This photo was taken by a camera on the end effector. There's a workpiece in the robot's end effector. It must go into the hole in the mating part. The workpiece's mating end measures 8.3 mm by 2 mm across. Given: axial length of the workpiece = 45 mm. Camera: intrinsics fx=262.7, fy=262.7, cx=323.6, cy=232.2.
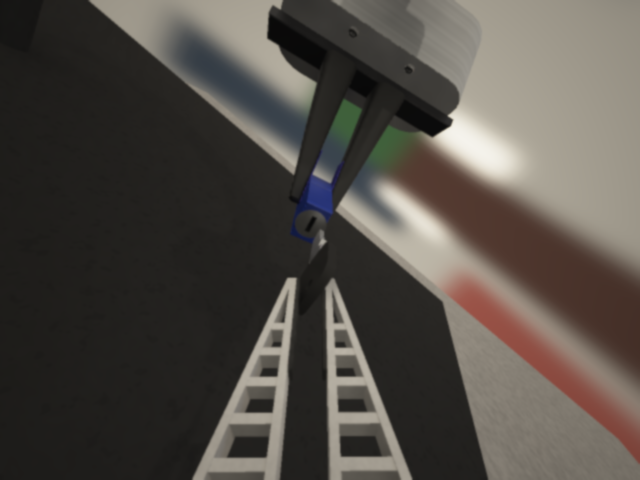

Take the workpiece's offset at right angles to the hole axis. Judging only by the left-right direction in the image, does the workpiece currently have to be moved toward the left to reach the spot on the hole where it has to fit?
Yes
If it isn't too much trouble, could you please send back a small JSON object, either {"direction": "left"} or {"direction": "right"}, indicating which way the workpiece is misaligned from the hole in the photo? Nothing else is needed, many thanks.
{"direction": "right"}
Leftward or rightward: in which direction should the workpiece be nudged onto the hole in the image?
Leftward
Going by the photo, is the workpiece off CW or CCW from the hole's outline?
It's off 6° CW.
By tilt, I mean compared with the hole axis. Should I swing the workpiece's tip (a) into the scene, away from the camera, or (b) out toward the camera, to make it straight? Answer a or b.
b
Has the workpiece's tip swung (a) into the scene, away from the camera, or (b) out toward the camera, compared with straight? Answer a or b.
a
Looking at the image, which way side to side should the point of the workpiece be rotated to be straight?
Left
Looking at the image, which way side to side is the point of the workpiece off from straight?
Right
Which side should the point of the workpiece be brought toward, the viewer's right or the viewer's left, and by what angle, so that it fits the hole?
The viewer's left, 2°
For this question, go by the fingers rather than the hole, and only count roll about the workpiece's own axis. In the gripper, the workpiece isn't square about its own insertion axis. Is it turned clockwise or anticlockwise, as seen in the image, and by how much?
clockwise, 32°
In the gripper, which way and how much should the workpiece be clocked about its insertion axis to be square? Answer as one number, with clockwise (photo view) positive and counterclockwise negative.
-32°
